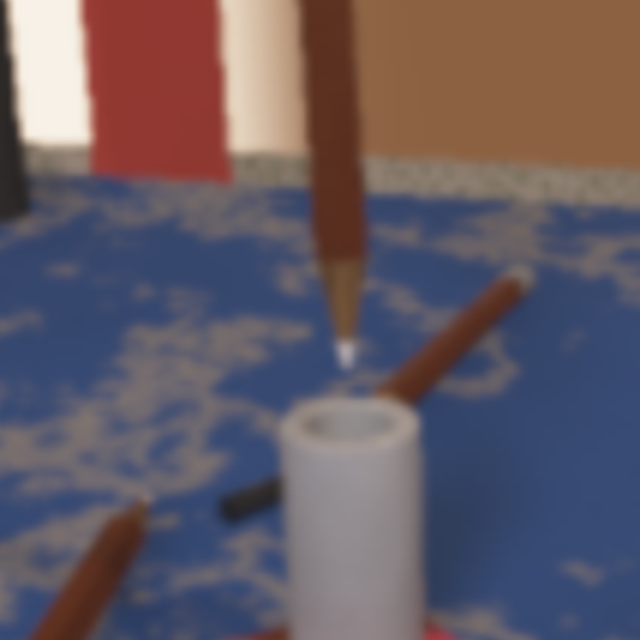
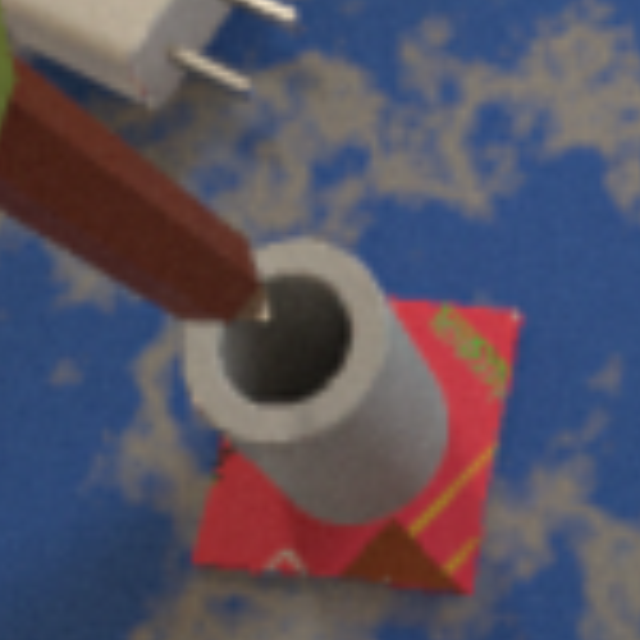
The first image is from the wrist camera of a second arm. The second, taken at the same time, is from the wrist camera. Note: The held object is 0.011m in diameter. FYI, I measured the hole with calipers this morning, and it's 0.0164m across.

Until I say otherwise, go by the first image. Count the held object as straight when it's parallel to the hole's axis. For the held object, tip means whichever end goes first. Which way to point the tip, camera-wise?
Away from the camera.

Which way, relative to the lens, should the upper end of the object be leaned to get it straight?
Toward the lens

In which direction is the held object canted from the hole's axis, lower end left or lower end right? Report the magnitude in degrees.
1 degree right
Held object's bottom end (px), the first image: [348, 368]
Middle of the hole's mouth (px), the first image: [349, 422]
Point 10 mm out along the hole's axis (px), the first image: [347, 370]
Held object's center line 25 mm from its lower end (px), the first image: [339, 231]
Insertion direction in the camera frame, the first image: [0.03, 0.96, 0.27]
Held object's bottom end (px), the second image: [265, 315]
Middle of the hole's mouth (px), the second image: [284, 339]
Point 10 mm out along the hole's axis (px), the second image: [265, 316]
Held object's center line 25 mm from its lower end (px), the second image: [202, 271]
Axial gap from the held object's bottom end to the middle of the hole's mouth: 0.0104 m
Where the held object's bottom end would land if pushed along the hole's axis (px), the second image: [284, 338]
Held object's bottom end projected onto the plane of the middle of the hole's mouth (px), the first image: [350, 422]
